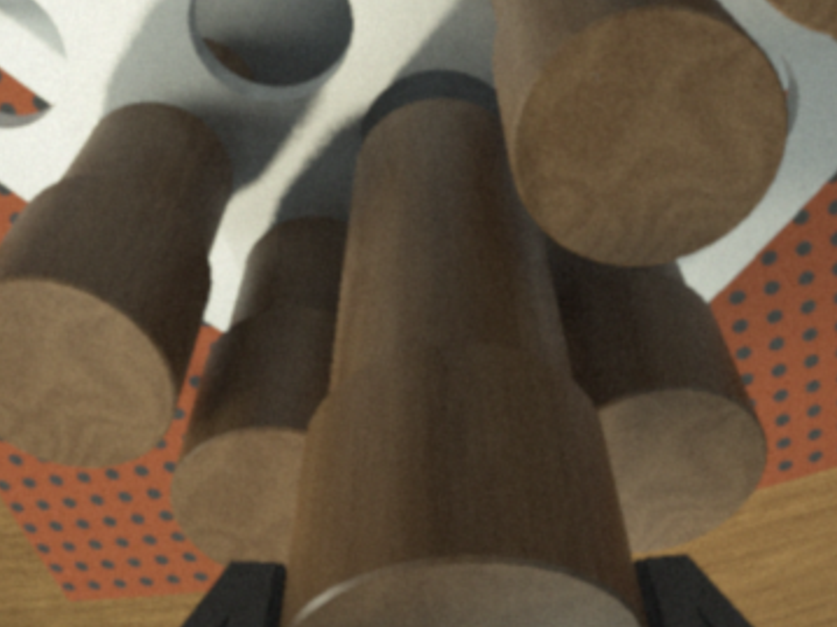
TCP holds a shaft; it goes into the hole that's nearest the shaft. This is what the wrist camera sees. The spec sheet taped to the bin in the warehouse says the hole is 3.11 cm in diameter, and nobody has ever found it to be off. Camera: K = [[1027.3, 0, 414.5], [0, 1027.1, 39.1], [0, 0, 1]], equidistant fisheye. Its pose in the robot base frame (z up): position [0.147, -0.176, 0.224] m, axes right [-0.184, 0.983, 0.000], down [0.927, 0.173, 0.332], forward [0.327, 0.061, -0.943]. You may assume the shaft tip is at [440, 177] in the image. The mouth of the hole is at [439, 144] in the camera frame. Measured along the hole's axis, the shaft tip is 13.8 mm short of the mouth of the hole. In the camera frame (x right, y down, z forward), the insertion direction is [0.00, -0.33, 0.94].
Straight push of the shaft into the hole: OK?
Yes. It's lined up and straight, so slide it straight in.
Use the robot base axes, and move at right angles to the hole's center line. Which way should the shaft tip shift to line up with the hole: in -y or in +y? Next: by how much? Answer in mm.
0.0 mm
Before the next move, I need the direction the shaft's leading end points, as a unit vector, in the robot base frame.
[0.00, 0.00, -1.00]
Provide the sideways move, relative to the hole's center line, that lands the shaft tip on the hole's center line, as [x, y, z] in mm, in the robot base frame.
[0.0, 0.0, 0.0]
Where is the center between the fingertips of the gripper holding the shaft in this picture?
[460, 585]
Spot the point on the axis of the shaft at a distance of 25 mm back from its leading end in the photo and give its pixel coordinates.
[444, 249]
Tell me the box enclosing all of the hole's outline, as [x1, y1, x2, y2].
[358, 69, 519, 215]
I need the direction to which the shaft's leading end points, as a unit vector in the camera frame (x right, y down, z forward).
[0.00, -0.33, 0.94]
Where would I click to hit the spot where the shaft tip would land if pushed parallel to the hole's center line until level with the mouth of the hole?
[439, 144]
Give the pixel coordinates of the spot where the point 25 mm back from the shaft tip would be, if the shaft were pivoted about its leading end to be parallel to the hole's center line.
[444, 249]
